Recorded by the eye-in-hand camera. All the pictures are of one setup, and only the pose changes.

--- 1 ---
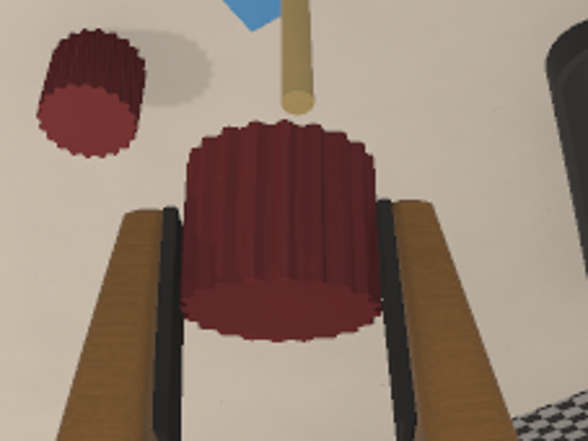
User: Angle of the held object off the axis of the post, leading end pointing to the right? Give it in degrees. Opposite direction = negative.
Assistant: 2
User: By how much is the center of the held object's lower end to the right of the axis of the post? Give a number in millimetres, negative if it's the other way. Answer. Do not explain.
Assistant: -3
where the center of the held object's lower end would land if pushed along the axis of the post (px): x=280, y=78

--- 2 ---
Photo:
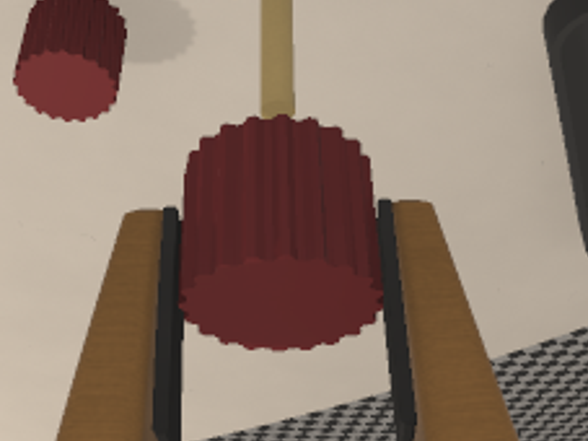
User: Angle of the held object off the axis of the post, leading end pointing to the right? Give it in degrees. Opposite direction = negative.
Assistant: 0
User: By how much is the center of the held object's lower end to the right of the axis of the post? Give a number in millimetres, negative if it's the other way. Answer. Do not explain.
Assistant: 0
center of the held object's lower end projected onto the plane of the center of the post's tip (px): x=277, y=112

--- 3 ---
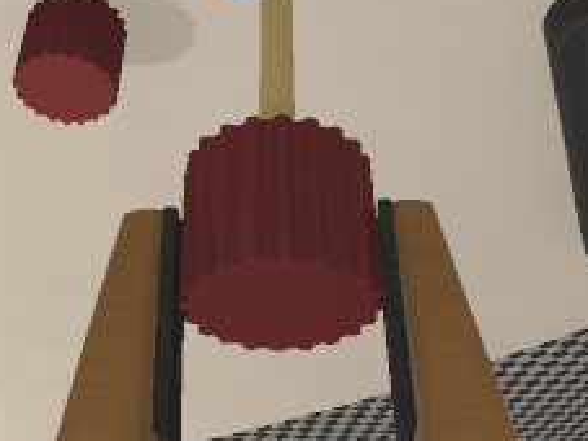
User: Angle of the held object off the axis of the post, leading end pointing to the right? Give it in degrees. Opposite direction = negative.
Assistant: 0
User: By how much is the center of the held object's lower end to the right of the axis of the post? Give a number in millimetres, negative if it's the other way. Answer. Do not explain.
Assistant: 0
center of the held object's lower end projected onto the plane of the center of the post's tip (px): x=277, y=115

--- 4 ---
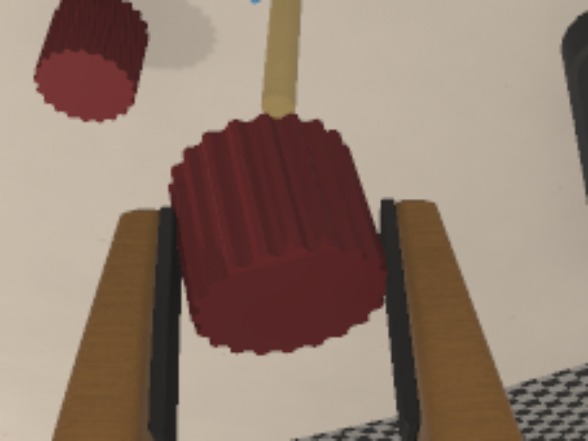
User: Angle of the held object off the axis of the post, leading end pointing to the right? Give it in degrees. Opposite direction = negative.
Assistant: -14
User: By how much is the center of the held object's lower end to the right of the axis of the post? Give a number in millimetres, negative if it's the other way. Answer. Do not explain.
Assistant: -2
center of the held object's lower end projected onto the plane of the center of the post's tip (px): x=266, y=104

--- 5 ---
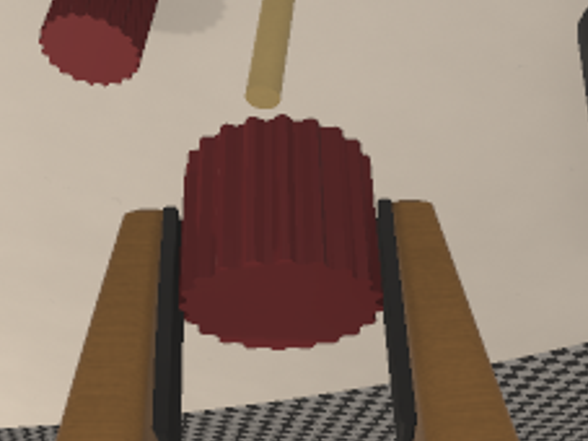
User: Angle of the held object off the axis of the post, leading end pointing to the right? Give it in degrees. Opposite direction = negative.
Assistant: -7
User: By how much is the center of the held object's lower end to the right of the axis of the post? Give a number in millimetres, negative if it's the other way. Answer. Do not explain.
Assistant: 4
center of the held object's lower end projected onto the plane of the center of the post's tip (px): x=287, y=107
